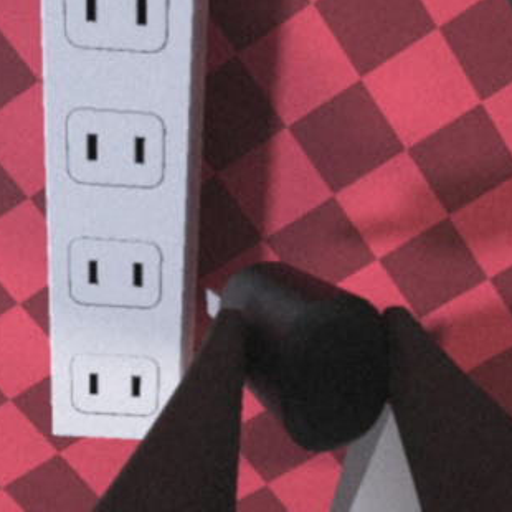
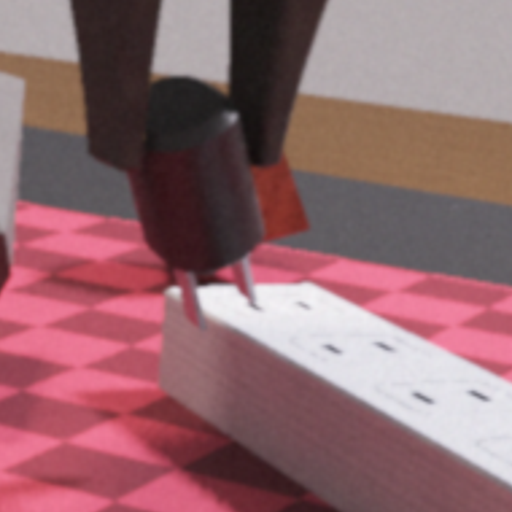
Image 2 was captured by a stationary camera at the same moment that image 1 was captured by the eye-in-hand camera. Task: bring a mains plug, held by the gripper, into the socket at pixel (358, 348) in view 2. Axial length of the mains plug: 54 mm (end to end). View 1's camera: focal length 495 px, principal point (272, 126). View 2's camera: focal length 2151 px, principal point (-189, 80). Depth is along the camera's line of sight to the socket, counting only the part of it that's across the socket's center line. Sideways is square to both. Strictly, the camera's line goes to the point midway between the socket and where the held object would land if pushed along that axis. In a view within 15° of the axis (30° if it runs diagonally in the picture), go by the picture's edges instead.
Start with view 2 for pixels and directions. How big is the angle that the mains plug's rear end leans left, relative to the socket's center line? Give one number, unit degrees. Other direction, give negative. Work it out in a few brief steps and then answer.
Tip at (222, 311)
50 mm back along its center line: (176, 119)
If it were straight, that would be at (238, 78)
The difference has a component of 54.6 px left
At about 4.95 px/mm, that's 54.6 / 4.95 = 11.0 mm
Its rear end leans asin(11.0 / 50) = 13° that way, so its tip points right
Answer: 13

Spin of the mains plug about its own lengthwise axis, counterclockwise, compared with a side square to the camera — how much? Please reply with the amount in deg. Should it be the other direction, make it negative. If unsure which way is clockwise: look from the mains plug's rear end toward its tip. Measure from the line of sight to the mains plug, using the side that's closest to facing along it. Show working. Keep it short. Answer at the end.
Across its tip, its midline runs from (194, 325) to (250, 296)
Square to the camera, that would run from (189, 318) to (255, 303)
So it's rolled about 24° counterclockwise
Answer: 24

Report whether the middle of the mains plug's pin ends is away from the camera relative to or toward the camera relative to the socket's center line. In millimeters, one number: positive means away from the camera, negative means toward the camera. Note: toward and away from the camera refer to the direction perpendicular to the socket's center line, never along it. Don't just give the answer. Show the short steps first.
View 2: tip at (222, 311), socket at (358, 348)
View 1: tip at (232, 294), socket at (115, 273)
Let g be the gap along the axis, d the offset away from view 2's camera, and s the offset to the right in view 2
s ≈ -29.1 mm
In view 2 it looks 4.8 mm out along the axis: 0.97 g + 0.25 d + 0.01 s = 4.8
In view 1 it looks -8.9 mm out along the axis: 0.54 g + 0.84 d - 0.02 s = -8.9
Solving: g = 9.8 mm, d = -17.6 mm
Answer: -17.6

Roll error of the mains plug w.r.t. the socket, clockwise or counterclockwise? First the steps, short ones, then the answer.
Across its tip, its midline runs from (194, 325) to (250, 296)
Matched to the socket, that would run from (192, 324) to (251, 297)
So it's rolled about 5° counterclockwise
Answer: Counterclockwise

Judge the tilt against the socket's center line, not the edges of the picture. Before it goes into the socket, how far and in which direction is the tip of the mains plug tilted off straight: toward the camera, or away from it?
26° away from the camera

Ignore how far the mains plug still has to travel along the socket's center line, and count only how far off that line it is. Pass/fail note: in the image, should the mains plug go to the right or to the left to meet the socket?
To the right

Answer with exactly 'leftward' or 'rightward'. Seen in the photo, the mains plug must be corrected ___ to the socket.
rightward
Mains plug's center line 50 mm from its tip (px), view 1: (333, 369)
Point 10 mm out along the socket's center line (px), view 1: (104, 292)
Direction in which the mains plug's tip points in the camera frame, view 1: [-0.43, 0.05, 0.90]
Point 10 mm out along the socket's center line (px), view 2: (362, 303)
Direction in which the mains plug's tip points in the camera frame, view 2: [0.28, 0.82, 0.49]
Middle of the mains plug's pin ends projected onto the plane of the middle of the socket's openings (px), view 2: (219, 355)
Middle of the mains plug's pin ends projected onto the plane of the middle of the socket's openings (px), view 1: (235, 276)
